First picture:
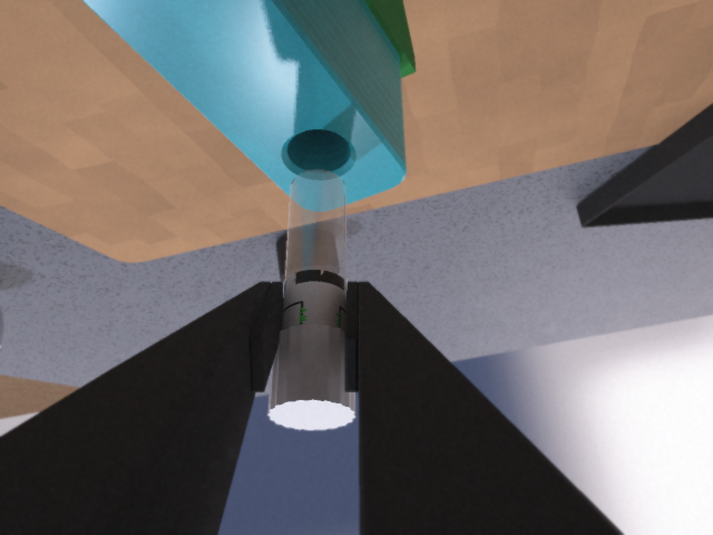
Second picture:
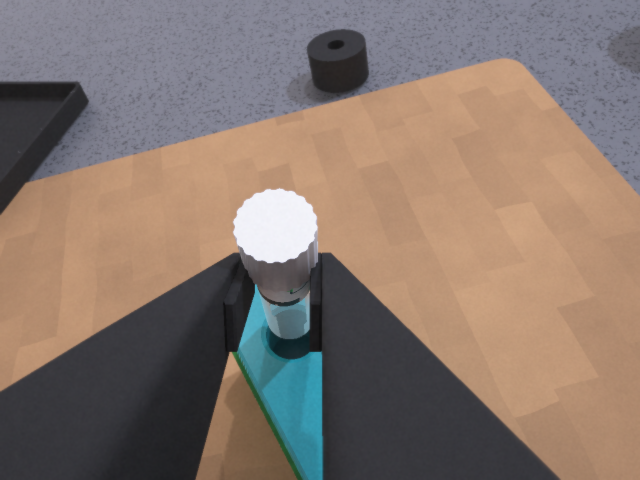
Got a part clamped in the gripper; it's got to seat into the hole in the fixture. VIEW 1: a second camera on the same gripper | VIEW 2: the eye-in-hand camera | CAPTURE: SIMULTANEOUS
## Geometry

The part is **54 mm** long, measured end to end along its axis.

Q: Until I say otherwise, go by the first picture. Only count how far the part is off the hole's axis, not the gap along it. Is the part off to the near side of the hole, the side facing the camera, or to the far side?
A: far
